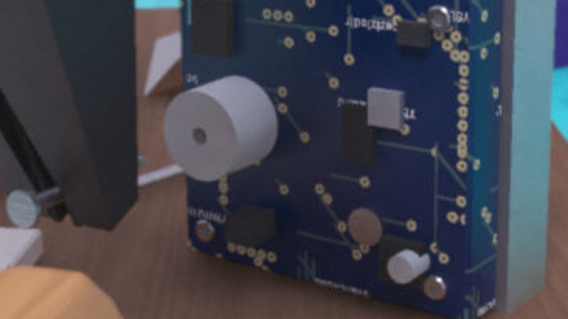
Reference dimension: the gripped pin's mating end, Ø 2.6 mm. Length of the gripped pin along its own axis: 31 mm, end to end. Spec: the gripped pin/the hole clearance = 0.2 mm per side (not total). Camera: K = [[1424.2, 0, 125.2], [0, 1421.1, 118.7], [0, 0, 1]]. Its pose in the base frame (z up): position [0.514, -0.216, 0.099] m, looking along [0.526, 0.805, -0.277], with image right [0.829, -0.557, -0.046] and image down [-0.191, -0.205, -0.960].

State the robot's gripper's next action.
Tilt the gripped pin's tail end 4° away from the viewer, pivoting on its tip. Shift the gripped pin 4 mm toward the viewer. Then push it straight in.
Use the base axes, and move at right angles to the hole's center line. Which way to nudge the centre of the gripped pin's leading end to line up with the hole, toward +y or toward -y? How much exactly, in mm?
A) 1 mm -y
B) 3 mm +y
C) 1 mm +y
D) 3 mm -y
D
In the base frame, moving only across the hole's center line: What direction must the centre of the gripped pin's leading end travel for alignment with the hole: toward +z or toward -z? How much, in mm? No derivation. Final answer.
+z, 2 mm
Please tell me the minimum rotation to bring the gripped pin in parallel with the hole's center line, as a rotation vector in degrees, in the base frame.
[0, -1, -3]
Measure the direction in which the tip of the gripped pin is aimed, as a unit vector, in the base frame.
[0.95, 0.32, -0.02]
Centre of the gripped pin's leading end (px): (145, 158)
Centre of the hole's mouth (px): (199, 136)
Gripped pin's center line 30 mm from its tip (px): (25, 207)
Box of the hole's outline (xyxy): [192, 127, 206, 144]
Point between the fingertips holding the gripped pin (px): (80, 210)
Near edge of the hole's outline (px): (205, 133)
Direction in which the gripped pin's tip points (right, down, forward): [0.61, -0.23, 0.76]
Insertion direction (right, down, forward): [0.65, -0.24, 0.72]
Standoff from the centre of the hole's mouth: 10 mm
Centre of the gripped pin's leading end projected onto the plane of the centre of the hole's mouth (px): (183, 143)
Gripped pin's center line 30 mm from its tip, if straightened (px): (17, 209)
